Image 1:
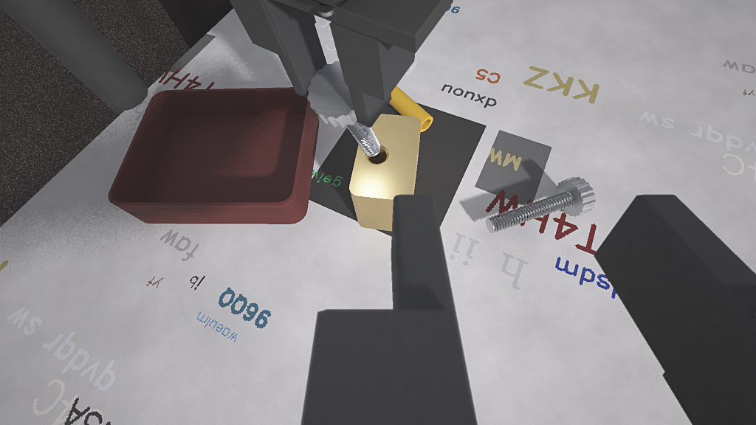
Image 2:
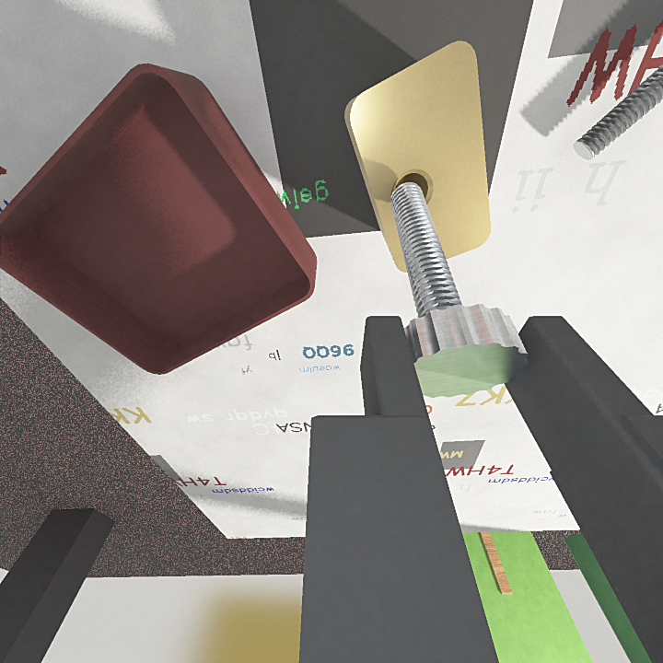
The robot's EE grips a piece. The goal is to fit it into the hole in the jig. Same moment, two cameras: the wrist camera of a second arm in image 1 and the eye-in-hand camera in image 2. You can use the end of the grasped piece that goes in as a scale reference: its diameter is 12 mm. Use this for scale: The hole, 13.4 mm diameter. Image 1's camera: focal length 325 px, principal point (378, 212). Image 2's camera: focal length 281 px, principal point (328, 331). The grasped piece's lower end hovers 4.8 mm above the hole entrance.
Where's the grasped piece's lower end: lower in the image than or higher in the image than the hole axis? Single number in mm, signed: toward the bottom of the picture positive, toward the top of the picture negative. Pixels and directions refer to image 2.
0.5

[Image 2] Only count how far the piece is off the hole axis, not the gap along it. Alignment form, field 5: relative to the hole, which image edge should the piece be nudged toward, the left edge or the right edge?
Right edge

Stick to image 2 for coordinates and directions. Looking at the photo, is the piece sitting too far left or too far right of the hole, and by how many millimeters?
Too far left, 3.3 mm

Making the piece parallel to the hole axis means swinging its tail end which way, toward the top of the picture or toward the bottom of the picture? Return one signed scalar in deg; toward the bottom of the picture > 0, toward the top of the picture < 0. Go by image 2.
-17.9

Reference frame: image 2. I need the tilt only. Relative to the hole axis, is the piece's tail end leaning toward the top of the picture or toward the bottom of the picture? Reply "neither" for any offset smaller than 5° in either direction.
down

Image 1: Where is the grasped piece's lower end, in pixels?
(372, 148)

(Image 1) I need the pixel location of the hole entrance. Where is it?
(377, 154)

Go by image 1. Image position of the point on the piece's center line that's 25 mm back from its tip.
(363, 133)

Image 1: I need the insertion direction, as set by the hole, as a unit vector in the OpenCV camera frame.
[0.05, 0.44, 0.90]

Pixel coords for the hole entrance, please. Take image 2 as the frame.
(411, 192)

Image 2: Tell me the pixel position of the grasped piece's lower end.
(405, 196)

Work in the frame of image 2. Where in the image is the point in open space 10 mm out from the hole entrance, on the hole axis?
(418, 198)

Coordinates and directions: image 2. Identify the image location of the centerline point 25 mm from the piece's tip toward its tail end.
(418, 238)

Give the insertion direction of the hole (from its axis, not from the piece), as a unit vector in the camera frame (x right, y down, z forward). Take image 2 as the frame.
[0.01, -0.61, 0.79]

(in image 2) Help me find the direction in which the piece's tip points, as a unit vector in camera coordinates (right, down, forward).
[-0.01, -0.83, 0.56]

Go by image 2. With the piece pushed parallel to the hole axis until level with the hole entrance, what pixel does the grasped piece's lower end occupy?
(403, 193)

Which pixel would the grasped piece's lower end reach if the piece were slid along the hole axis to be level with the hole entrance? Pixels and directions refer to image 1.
(372, 152)
